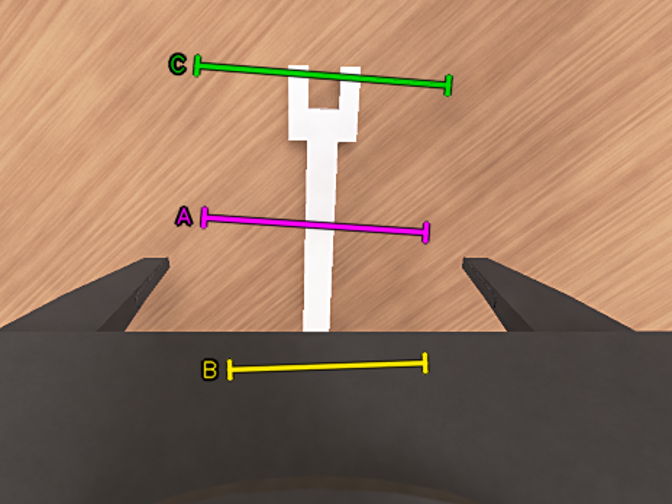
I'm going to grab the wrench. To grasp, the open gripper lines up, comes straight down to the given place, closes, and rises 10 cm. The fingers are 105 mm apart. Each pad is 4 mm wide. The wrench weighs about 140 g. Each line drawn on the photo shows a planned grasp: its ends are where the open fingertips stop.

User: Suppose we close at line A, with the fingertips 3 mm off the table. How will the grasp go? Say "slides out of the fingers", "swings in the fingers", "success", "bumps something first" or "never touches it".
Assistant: success
